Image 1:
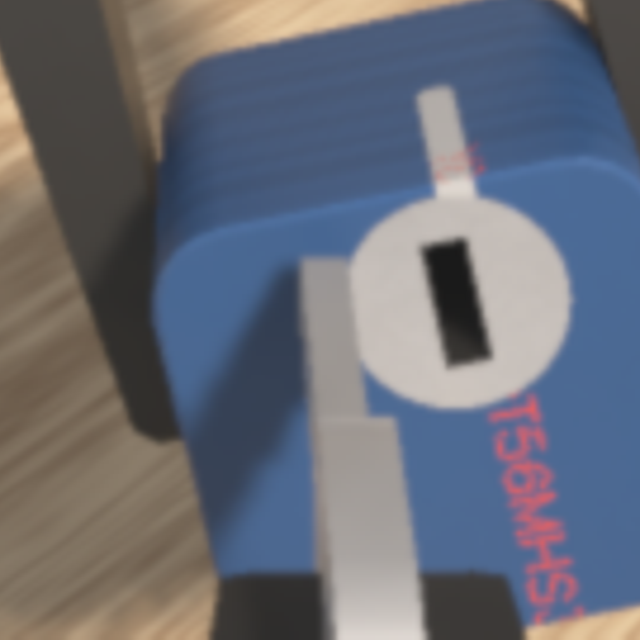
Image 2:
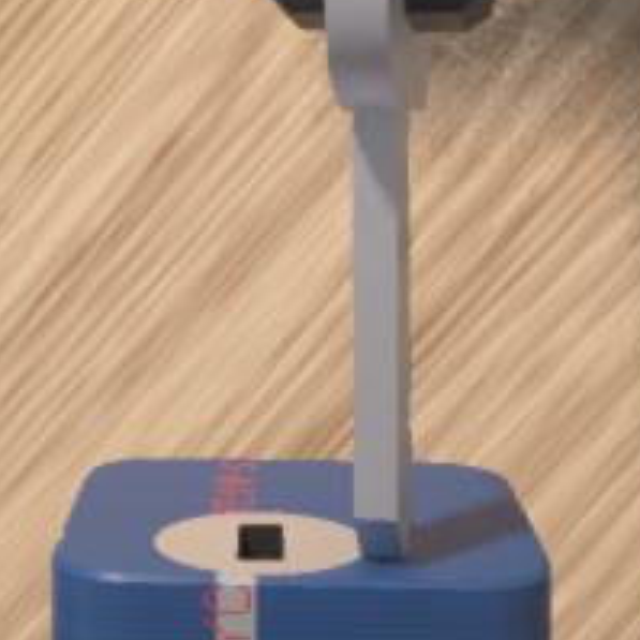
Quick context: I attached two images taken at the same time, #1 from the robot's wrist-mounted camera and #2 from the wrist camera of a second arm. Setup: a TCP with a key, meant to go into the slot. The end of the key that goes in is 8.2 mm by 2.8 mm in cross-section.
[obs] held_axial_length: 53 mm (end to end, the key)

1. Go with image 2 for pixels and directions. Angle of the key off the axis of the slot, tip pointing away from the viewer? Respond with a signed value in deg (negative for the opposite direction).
-2

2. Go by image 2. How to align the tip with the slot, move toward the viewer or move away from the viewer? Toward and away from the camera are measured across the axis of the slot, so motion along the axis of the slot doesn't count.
Away

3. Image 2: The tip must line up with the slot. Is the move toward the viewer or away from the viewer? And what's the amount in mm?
2 mm away

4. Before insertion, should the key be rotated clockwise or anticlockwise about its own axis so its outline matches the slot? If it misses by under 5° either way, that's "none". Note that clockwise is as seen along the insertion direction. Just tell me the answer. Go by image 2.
Anticlockwise

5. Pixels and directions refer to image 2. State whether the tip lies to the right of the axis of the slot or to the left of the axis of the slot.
Right
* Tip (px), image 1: (323, 295)
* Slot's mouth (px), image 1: (456, 302)
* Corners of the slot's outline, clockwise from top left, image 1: (418, 245), (466, 235), (494, 359), (446, 368)
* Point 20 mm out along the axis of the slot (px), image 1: (489, 470)
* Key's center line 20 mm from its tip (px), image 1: (342, 476)
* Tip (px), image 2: (384, 551)
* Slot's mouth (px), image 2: (260, 542)
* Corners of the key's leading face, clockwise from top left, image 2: (365, 545), (408, 548), (403, 557), (360, 554)
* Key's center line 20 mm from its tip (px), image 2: (383, 242)
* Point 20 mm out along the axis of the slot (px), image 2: (262, 241)
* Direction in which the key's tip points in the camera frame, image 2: [0.00, 1.00, -0.05]
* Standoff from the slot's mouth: 0 mm
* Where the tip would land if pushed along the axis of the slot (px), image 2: (384, 555)
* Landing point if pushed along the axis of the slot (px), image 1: (322, 294)
